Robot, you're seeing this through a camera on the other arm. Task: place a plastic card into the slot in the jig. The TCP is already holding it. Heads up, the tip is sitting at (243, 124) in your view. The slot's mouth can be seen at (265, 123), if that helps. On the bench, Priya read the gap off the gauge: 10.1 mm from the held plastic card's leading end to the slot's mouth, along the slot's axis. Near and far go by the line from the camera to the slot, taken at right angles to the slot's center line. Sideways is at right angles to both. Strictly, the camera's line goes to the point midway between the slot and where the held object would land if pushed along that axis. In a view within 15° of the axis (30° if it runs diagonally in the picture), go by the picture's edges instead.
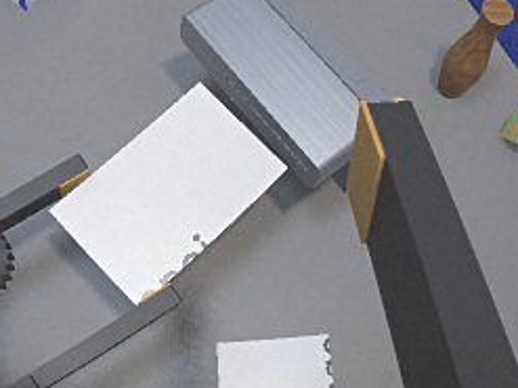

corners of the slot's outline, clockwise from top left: (227, 76), (307, 168), (306, 171), (226, 79)
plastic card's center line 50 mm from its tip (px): (158, 202)
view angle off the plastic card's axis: 71°
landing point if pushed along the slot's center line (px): (261, 112)
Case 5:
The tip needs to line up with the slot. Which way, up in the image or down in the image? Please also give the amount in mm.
down, 5.0 mm
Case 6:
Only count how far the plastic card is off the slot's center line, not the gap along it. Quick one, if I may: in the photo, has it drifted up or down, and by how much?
Up, 5.0 mm
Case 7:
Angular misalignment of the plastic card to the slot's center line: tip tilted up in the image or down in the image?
up
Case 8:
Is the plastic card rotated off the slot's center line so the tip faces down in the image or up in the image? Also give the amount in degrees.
up, 8°
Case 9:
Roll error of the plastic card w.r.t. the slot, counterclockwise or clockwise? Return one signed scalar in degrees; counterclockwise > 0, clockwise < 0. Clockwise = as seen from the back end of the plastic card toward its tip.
-6
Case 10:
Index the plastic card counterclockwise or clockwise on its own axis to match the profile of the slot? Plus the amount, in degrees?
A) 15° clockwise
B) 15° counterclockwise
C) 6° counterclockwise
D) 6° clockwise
C
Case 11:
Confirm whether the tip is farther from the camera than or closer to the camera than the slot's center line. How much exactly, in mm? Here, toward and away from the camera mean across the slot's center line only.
Unclear from this view: somewhere between 7.0 mm closer and 5.0 mm farther. A closer look or another angle would help.
